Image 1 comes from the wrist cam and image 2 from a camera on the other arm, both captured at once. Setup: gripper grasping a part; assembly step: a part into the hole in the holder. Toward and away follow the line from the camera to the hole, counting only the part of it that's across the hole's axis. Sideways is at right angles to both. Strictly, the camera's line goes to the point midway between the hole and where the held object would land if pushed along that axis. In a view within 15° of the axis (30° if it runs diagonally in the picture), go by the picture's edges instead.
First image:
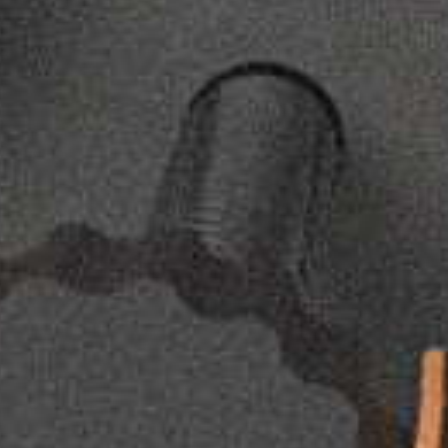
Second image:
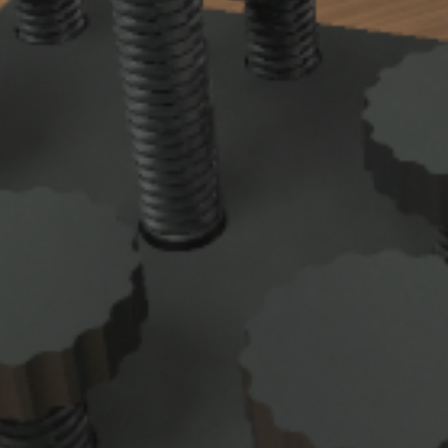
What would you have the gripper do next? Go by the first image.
It's lined up and straight, so push it straight in.
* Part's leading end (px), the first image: [256, 153]
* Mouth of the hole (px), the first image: [260, 148]
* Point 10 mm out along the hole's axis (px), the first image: [245, 186]
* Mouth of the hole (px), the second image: [183, 222]
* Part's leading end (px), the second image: [183, 216]
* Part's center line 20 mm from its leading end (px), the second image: [169, 100]
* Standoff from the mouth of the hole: 1 mm
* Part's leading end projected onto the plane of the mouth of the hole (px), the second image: [184, 222]
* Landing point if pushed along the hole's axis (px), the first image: [258, 149]
